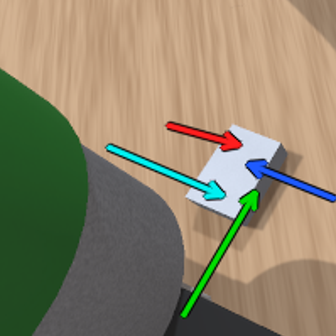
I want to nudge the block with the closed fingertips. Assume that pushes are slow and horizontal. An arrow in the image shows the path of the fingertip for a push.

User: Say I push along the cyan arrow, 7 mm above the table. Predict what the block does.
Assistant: It slides, and turns counterclockwise by about 20° (seen from above).
